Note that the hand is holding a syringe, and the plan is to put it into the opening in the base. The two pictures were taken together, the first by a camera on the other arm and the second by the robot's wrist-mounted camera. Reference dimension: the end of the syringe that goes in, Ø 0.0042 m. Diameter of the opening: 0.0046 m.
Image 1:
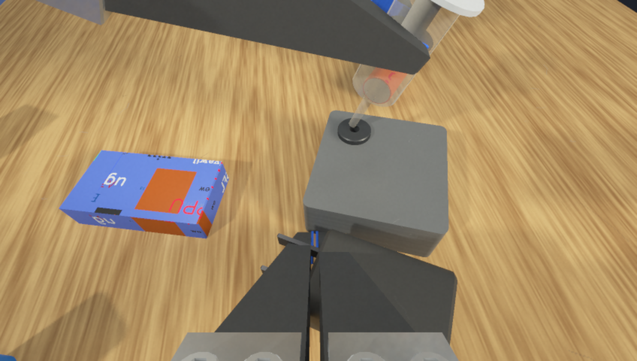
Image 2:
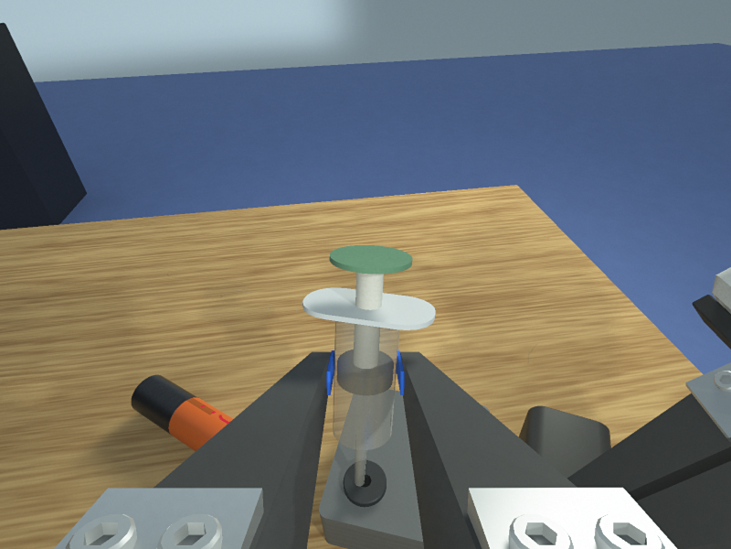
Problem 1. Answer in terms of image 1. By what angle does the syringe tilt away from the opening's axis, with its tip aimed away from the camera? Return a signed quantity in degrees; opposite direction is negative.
1
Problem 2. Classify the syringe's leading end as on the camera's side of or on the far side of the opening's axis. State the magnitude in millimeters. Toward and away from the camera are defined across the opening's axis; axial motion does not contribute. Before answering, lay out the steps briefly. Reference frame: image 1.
Image 1: tip at (352, 124), opening at (354, 128)
Image 2: tip at (359, 482), opening at (364, 480)
Let g be the gap along the axis, d the offset away from image 1's camera, and s the offset to the right in image 1
s ≈ -1.2 mm
In image 1 it looks 1.8 mm out along the axis: 0.71 g + 0.7 d = 1.8
In image 2 it looks -1.9 mm across the axis (right is positive): -0.98 d + 0.2 s = -1.9
Solving: g = 0.9 mm, d = 1.7 mm
Final answer: 1.7 mm to the far side
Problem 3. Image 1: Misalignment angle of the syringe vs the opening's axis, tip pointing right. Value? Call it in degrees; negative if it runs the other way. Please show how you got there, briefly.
Tip at (352, 124)
50 mm back along its center line: (414, 25)
If it were straight, that would be at (364, 12)
The difference has a component of 51.3 px right
At about 3.12 px/mm, that's 51.3 / 3.12 = 16.4 mm
Its upper end leans asin(16.4 / 50) = 19° that way, so its tip points left
Final answer: -19
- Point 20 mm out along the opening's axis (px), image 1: (358, 93)
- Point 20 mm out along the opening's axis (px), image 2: (363, 450)
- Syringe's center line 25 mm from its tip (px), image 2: (362, 422)
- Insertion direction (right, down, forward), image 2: [0.03, 0.79, 0.61]
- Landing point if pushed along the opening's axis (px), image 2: (359, 483)
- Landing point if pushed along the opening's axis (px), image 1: (352, 125)
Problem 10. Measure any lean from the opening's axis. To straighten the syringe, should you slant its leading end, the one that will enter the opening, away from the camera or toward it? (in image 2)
away
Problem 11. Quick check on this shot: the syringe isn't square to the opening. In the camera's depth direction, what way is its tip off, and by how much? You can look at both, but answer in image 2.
Toward the camera, 19°
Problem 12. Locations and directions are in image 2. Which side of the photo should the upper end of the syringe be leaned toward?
The left.
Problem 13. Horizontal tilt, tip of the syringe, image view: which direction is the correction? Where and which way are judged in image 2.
Right
